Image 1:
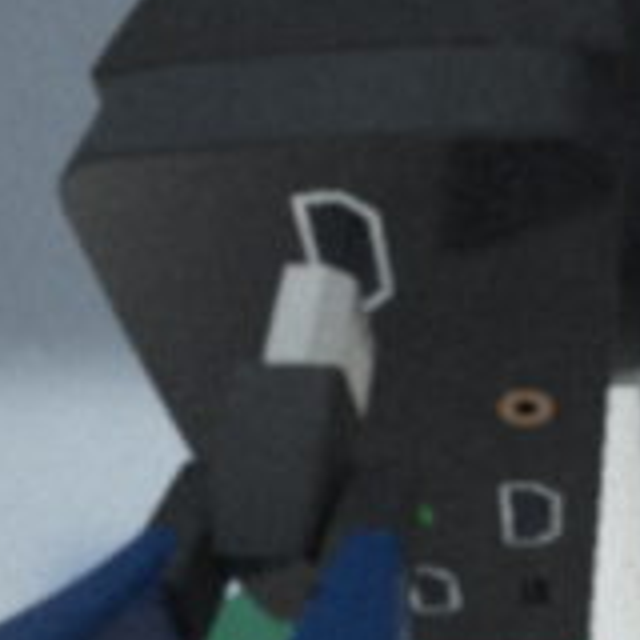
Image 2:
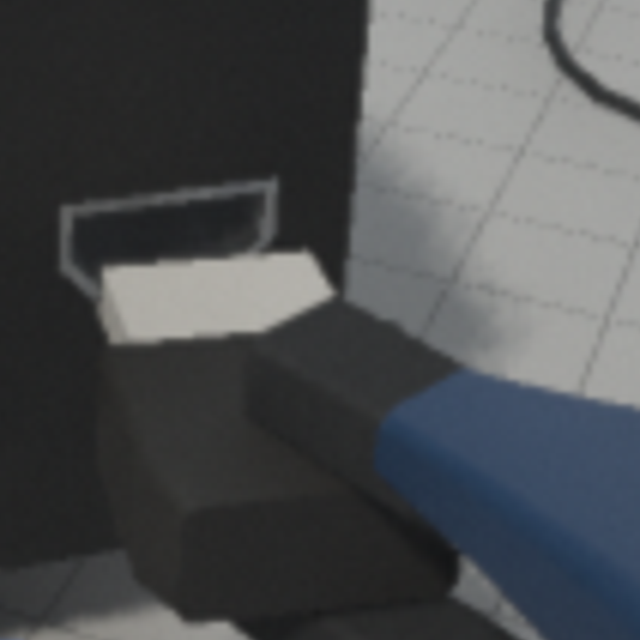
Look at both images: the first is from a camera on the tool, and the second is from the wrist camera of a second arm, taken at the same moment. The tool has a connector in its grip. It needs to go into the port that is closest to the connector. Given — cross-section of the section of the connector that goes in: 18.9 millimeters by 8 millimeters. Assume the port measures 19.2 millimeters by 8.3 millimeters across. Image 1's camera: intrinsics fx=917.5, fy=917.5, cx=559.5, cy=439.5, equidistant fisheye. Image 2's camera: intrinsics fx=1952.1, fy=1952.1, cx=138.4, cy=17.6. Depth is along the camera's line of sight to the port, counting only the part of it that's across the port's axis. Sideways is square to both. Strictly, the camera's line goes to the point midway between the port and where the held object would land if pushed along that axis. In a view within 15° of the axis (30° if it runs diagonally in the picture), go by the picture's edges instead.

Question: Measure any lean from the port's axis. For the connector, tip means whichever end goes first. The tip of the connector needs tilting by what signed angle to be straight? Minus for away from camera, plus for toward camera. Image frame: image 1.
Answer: -6°

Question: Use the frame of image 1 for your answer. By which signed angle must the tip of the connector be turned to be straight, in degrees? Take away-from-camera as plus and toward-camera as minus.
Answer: +6°

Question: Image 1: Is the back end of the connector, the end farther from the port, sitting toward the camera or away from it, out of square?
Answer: Away from it
